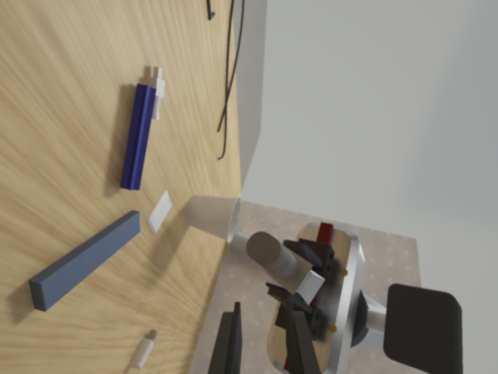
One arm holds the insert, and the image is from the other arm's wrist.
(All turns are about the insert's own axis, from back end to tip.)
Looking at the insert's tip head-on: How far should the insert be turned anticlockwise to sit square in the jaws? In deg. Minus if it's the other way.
+20
